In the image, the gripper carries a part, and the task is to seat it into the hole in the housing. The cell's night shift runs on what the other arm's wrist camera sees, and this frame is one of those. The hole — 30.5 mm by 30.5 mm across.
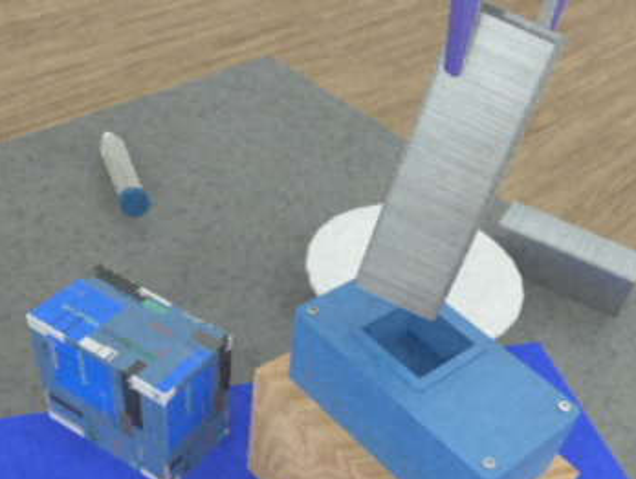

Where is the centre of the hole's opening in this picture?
[418, 336]

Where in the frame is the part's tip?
[403, 287]

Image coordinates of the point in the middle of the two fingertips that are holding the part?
[496, 59]

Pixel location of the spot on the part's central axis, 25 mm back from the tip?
[431, 221]

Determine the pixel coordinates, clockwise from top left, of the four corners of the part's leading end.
[376, 255], [451, 290], [433, 322], [351, 284]

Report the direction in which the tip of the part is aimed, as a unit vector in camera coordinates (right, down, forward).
[-0.32, 0.74, 0.59]

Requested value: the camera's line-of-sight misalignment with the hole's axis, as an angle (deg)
48.3°

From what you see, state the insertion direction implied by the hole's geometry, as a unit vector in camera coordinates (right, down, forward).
[-0.15, 0.62, 0.77]

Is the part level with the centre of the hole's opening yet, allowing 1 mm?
no

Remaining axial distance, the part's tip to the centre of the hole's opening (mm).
19 mm

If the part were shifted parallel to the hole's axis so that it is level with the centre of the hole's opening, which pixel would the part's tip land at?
[393, 326]

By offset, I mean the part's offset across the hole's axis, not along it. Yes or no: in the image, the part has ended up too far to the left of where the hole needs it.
Yes

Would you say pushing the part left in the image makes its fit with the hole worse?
Yes

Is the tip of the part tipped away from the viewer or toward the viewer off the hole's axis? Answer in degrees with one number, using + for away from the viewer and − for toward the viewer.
-14.6

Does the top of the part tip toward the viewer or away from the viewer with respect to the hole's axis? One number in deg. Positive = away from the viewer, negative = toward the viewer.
14.6

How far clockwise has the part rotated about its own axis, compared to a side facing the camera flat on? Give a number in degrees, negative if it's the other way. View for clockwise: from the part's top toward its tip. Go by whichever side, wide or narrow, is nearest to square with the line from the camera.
4.8

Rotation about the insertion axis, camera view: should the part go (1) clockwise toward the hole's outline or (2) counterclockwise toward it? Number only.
1

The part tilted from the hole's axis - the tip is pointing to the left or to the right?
left

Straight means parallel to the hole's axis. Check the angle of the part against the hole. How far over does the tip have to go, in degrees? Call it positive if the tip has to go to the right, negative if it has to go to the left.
+7.4°

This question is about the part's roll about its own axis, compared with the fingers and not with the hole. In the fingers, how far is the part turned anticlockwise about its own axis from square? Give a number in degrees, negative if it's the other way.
26.1
